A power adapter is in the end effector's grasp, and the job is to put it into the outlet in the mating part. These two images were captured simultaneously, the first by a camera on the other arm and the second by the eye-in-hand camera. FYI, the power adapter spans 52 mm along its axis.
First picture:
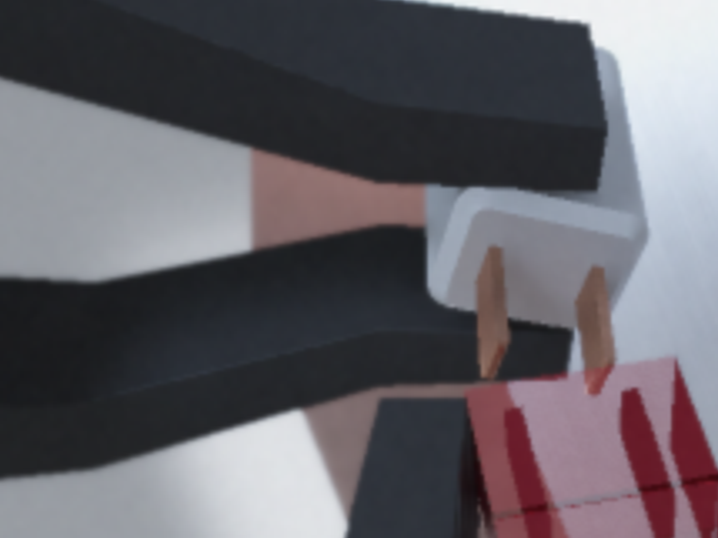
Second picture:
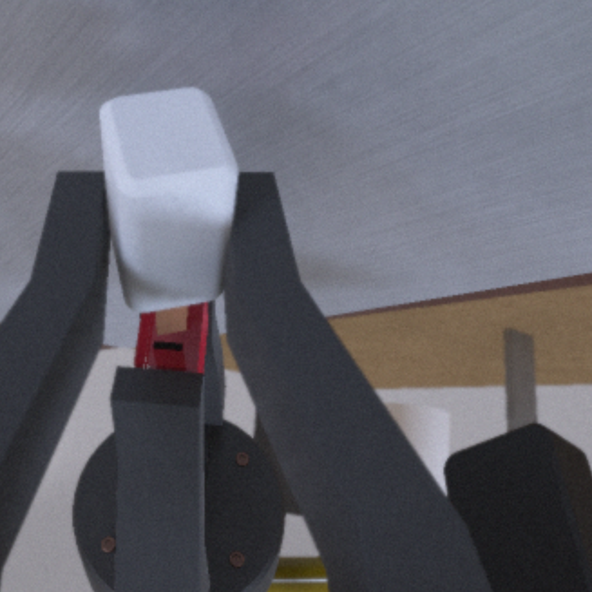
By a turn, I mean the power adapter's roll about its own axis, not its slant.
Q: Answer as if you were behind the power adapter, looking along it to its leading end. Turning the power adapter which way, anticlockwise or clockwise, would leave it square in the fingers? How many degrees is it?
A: Clockwise, 12°
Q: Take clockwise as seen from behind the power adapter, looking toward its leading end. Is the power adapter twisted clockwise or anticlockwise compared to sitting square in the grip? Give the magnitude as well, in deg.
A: Anticlockwise, 12°
